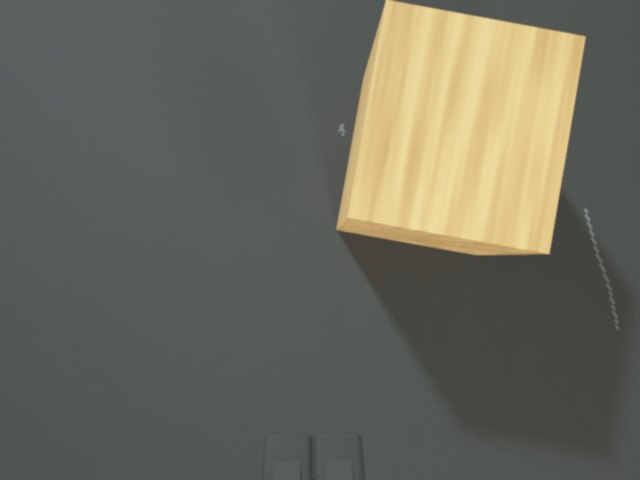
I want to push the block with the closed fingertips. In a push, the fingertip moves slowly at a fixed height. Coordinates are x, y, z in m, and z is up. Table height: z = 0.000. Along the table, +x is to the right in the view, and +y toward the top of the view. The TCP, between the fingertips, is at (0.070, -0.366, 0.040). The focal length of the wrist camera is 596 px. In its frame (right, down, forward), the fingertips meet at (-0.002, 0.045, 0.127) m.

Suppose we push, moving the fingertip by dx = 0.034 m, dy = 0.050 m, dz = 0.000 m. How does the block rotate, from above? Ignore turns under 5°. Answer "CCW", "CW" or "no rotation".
CCW

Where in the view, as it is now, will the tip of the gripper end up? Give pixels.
(468, 215)

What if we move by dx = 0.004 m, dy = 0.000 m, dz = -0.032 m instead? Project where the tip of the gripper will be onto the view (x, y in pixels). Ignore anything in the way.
(328, 410)
